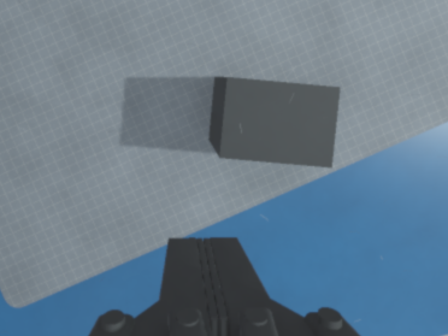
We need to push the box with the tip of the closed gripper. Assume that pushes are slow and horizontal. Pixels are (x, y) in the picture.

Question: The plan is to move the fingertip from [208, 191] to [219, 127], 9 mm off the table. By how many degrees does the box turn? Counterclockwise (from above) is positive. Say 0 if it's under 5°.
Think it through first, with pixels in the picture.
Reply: In the picture, it goes mostly up.
The center of mass is at [266, 116]. Projected to the push's height, it's at [257, 113].
The push's line passes left of the center of mass.
Pushing up, left of the center of mass, turns it clockwise.
Answer: -18
